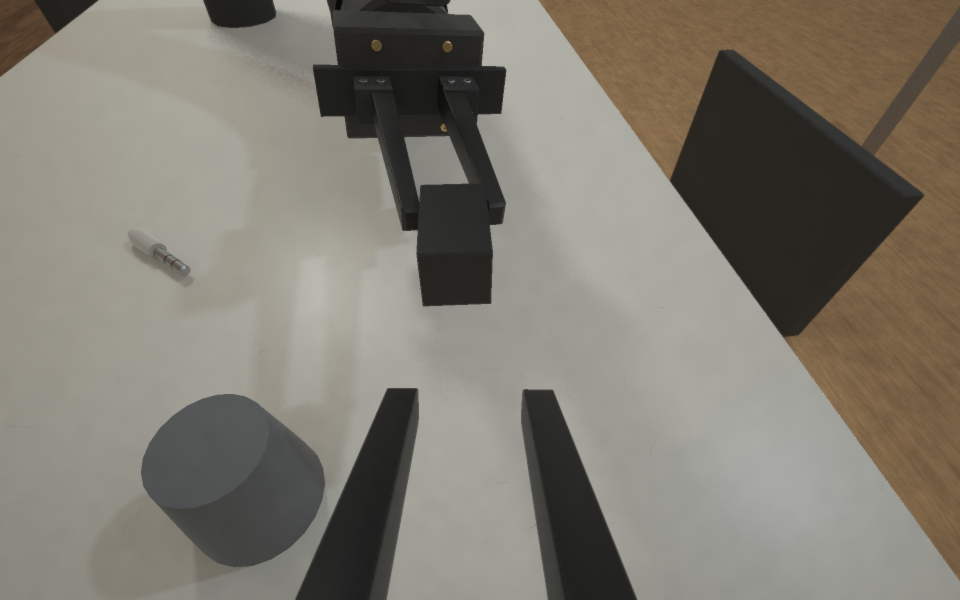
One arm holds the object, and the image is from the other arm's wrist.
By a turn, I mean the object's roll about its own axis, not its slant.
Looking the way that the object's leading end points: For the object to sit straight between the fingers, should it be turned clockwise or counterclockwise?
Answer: Counterclockwise

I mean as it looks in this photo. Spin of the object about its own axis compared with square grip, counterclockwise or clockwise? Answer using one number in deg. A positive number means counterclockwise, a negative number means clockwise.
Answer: 5
